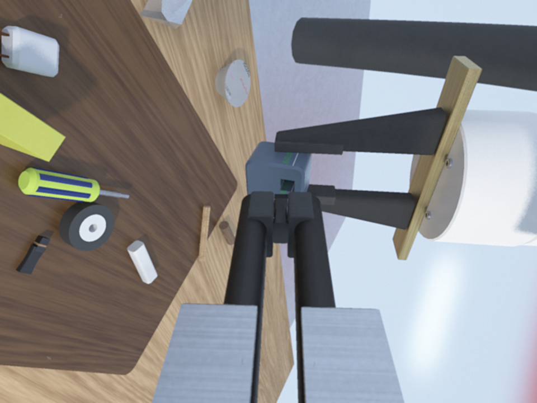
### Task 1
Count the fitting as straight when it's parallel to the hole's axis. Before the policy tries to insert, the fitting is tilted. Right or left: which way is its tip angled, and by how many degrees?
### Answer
Left, 9 degrees

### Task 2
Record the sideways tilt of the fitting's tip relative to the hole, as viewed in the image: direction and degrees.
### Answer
Left, 9°

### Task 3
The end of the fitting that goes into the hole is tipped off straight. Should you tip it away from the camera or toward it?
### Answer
toward

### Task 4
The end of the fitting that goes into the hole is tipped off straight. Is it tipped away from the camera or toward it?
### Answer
away

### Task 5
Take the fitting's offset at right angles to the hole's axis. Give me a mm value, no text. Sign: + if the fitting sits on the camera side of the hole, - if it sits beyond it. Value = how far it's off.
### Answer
2.8
